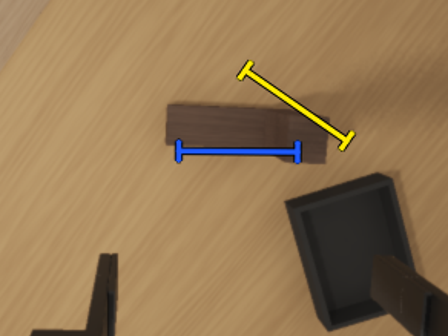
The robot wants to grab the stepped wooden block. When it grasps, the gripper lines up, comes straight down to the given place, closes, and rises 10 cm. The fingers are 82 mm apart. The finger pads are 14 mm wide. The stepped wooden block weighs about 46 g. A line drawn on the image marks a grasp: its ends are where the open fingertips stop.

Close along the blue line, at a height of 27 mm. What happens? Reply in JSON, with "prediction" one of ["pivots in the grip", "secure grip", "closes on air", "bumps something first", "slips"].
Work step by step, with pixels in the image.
Open fingertips: [178, 150] and [297, 151]
Way in: a finger hits the stepped wooden block at [324, 151].
Answer: {"prediction": "bumps something first"}
